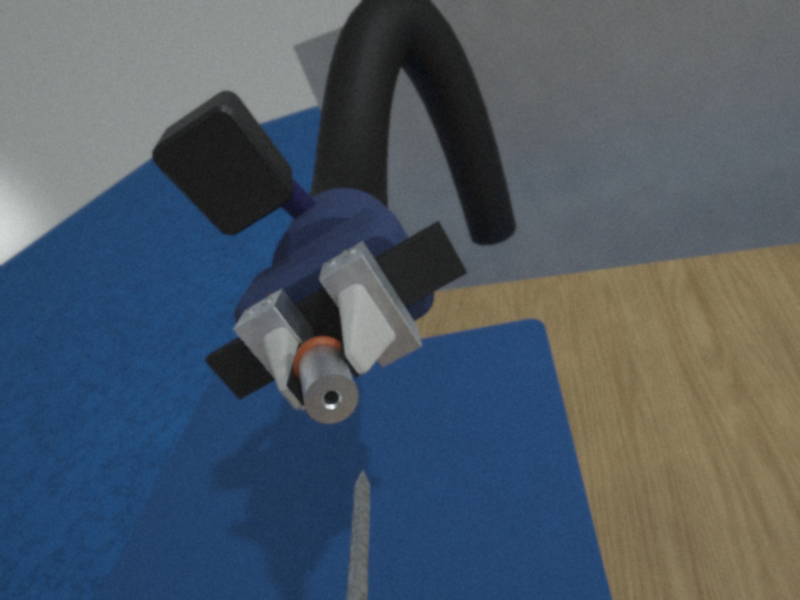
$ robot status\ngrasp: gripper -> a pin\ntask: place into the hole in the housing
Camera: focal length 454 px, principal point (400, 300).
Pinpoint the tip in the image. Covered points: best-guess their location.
(362, 471)
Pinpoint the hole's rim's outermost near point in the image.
(329, 392)
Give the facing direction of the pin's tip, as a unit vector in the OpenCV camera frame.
[-0.05, -0.28, 0.96]
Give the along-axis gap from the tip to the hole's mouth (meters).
0.0256 m
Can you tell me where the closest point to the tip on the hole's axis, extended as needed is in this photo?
(347, 455)
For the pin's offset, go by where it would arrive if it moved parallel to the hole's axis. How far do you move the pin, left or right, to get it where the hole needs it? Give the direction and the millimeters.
2.2 mm left
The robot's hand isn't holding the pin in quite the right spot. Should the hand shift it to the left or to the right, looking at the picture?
It should shift it to the left.
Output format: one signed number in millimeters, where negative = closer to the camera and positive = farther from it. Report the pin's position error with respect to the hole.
5.1
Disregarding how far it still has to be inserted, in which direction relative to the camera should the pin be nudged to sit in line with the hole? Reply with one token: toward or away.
toward
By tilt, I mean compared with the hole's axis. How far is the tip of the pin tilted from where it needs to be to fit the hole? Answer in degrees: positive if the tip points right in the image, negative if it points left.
+13°
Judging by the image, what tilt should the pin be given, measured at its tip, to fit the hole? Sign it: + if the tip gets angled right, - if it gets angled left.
-13°
